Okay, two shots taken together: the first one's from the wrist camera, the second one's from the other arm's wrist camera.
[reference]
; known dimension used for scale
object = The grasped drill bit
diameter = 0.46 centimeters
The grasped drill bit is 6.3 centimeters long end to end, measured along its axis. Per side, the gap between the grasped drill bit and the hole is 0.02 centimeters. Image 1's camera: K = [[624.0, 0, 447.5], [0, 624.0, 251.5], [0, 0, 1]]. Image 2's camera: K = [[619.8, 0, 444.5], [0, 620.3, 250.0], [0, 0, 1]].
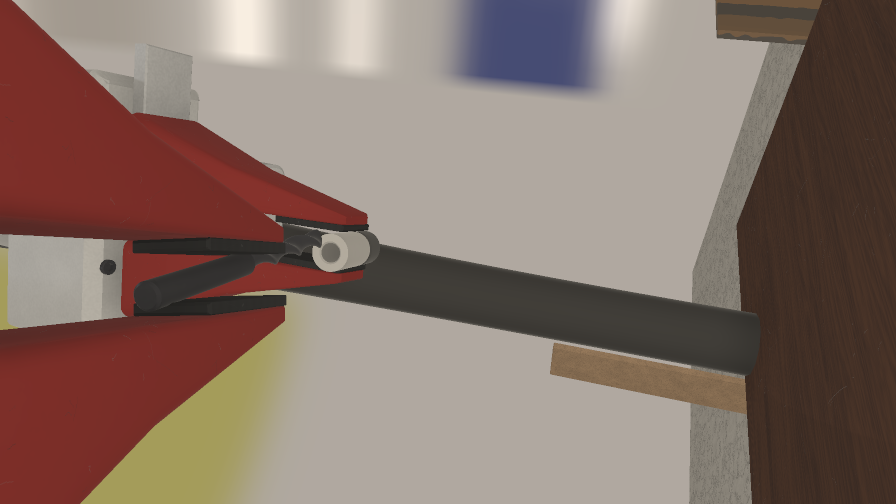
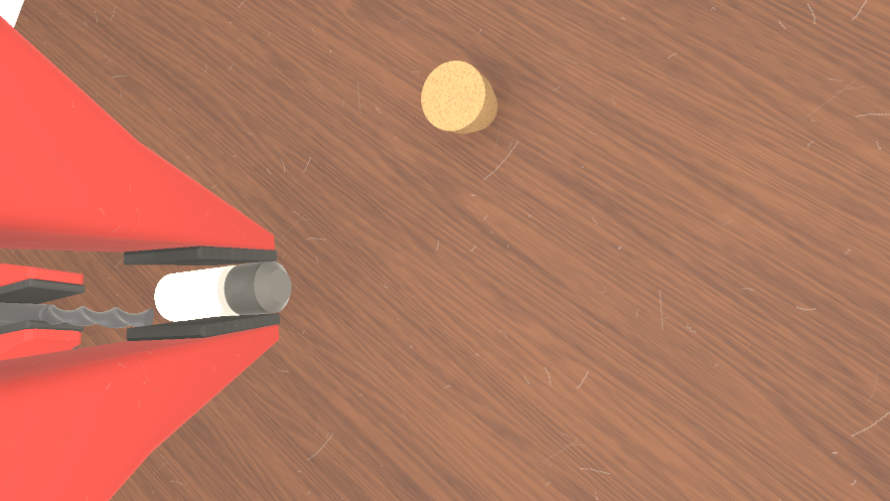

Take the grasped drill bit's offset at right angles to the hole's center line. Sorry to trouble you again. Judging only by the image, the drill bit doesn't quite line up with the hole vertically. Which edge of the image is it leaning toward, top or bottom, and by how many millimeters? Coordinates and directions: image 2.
Bottom, 3.9 mm
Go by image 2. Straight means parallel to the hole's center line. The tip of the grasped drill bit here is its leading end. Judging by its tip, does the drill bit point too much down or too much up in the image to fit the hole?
down
